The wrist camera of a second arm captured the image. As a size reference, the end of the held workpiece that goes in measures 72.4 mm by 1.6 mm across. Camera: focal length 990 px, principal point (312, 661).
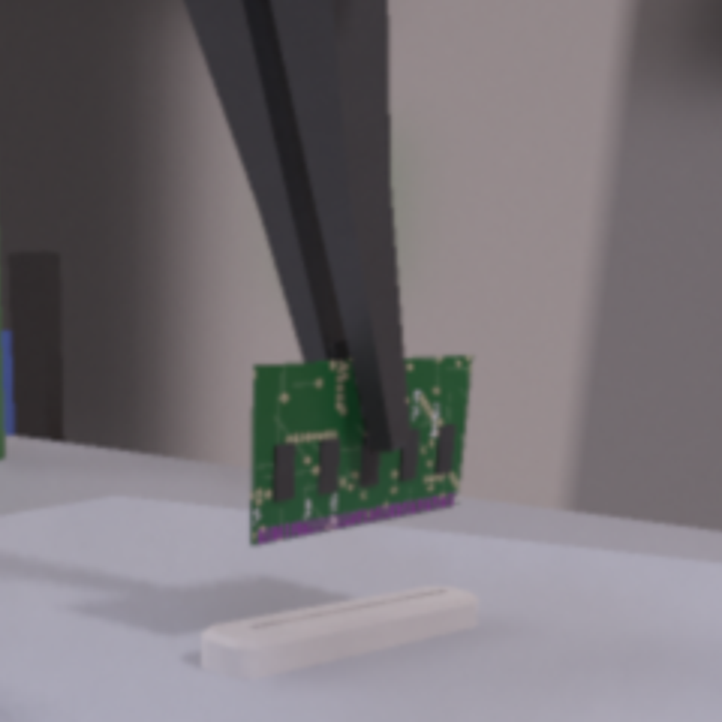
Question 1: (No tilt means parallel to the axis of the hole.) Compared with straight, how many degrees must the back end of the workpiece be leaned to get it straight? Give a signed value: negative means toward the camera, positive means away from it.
+6°
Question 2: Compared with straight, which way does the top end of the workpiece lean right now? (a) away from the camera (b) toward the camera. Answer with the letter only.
b
